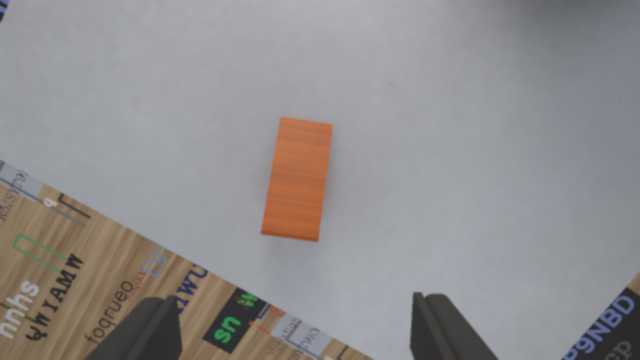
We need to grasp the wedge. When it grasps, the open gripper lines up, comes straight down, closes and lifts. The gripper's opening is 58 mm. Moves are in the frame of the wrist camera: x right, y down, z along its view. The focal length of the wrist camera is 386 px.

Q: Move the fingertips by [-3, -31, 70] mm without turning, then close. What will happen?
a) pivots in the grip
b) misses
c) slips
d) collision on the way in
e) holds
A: e

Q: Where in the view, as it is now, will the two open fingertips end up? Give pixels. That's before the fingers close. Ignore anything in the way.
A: [231, 191] and [365, 190]

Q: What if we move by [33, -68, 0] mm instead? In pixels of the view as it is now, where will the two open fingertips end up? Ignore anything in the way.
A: [312, 51] and [541, 50]

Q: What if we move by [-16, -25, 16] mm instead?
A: [145, 217] and [343, 215]

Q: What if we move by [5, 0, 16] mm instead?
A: [216, 302] and [414, 300]

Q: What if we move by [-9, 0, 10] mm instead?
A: [159, 310] and [368, 307]

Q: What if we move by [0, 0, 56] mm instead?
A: [231, 270] and [377, 269]

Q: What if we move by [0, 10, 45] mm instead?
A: [224, 305] and [382, 303]

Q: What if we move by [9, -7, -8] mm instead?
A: [209, 302] and [459, 299]
